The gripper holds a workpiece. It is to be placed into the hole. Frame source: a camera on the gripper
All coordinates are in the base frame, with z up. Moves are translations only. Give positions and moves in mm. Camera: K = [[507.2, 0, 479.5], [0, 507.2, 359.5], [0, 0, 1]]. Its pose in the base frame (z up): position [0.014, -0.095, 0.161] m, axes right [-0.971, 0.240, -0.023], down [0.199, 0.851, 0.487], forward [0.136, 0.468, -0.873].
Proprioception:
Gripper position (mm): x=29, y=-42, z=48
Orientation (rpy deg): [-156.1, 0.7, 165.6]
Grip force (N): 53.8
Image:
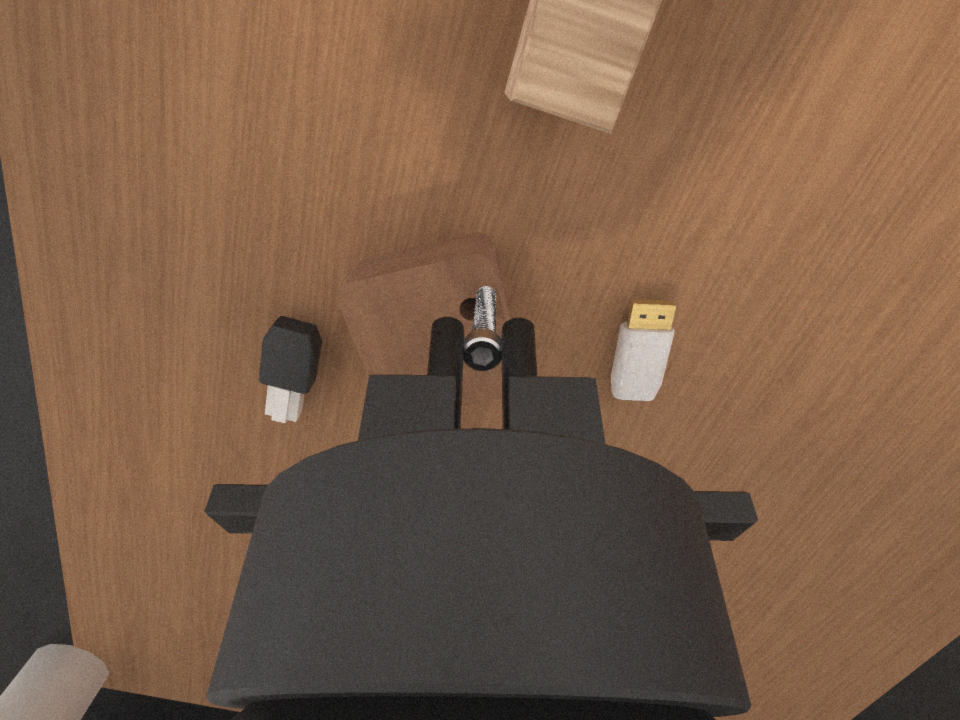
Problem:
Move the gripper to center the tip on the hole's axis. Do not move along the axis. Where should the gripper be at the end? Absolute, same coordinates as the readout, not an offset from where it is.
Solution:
x=34, y=-38, z=48
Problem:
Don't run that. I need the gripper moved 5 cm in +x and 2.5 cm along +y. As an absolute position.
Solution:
x=79, y=-17, z=48
